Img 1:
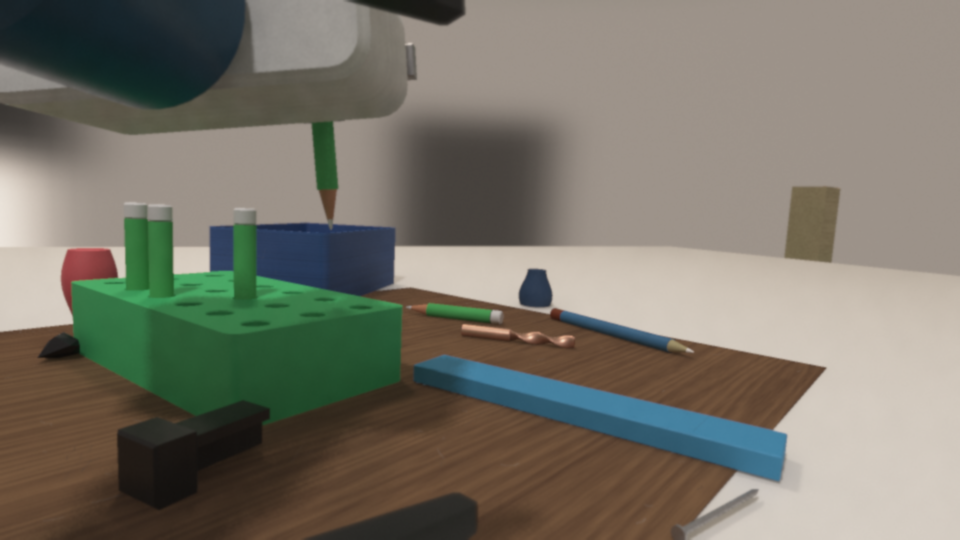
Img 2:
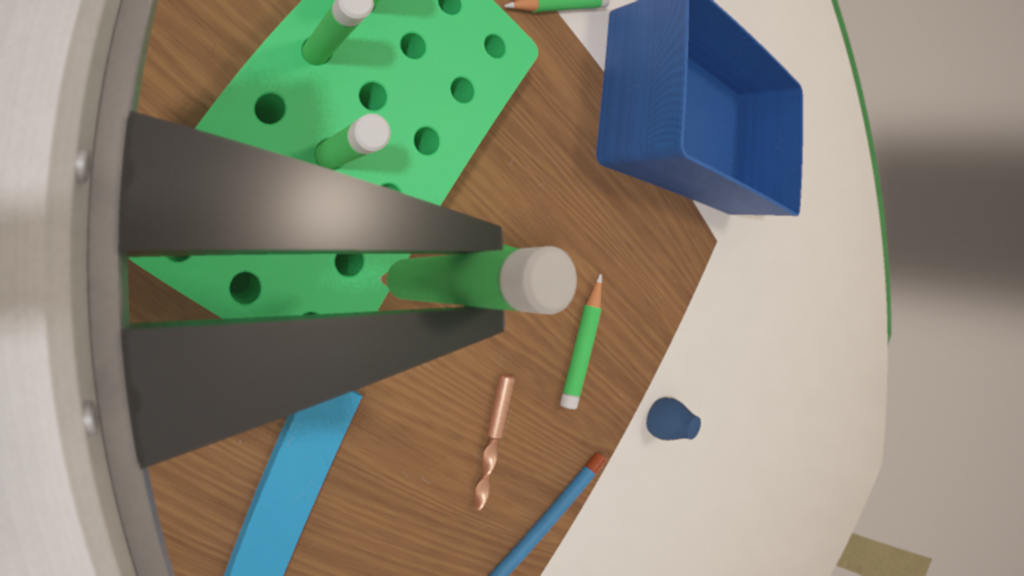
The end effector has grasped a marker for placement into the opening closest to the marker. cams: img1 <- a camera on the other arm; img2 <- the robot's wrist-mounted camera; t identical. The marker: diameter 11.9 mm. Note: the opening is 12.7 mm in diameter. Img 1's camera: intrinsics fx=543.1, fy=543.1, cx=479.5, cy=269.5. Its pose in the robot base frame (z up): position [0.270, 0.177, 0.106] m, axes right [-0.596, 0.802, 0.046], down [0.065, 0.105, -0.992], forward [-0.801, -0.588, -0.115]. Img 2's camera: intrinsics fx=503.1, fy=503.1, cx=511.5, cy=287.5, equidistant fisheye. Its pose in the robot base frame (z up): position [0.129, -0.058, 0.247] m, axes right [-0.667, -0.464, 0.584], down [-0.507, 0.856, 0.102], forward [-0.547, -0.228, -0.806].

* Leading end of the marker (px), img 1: (331, 229)
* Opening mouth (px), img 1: (324, 299)
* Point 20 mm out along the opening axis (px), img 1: (325, 265)
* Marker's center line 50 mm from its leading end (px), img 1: (323, 140)
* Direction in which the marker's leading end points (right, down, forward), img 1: [0.04, 0.99, 0.14]
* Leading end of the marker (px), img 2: (380, 279)
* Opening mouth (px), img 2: (349, 261)
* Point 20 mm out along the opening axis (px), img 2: (365, 264)
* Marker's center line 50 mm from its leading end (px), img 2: (446, 279)
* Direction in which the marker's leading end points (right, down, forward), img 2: [-0.55, -0.02, 0.83]
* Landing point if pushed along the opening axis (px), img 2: (345, 270)
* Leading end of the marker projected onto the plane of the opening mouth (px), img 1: (329, 300)
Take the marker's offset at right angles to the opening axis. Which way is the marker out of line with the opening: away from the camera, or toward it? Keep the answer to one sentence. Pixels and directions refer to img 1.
It is out of line toward the camera.
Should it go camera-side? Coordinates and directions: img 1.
No.
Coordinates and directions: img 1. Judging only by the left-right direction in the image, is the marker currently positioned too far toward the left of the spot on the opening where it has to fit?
No
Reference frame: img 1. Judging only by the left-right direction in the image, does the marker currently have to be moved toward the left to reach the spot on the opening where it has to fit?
Yes
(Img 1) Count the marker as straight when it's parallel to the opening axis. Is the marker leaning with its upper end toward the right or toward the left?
Its upper end is leaning toward the left.
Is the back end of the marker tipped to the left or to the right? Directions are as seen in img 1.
left
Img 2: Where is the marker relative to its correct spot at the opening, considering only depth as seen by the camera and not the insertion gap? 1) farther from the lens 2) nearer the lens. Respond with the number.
2
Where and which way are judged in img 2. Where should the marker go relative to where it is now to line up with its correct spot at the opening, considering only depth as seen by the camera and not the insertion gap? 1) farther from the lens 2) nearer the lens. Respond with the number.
1
